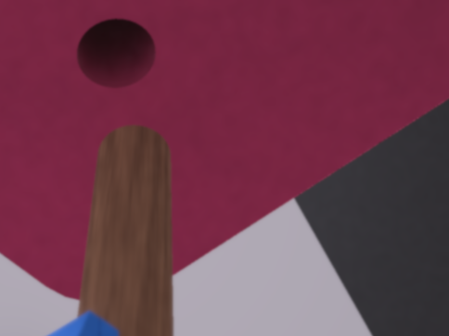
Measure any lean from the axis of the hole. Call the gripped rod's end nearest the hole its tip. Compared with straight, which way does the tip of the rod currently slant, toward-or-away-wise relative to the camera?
Away from the camera

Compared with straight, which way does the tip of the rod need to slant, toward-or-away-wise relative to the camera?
Toward the camera

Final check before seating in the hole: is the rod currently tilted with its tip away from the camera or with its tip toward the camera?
It is tilted with its tip 7° away from the camera.

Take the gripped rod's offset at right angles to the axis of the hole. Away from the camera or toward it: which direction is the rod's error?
Away from the camera.

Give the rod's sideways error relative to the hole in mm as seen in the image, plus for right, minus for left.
+1 mm

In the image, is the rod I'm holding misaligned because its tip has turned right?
Yes

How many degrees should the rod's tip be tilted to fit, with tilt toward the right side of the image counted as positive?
-5°

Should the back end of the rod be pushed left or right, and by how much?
Right, 5°
